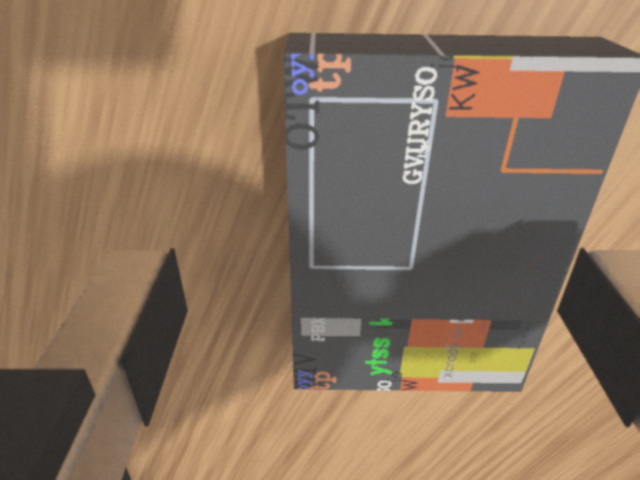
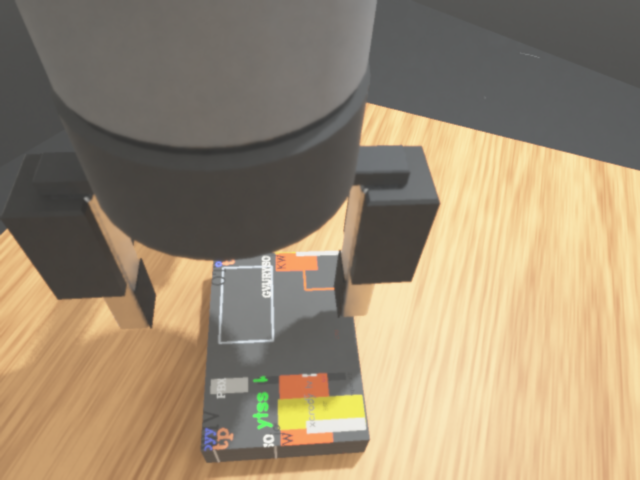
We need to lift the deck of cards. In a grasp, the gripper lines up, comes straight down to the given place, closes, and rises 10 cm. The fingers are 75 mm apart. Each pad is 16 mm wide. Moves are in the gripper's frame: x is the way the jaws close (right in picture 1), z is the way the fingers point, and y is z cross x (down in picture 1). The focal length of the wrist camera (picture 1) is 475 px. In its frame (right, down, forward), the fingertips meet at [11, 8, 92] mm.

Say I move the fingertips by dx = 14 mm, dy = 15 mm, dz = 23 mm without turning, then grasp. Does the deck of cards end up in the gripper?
Yes

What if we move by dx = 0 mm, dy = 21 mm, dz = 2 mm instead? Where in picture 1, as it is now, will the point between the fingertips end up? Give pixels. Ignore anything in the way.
[367, 350]

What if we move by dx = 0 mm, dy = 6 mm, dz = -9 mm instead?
[376, 338]
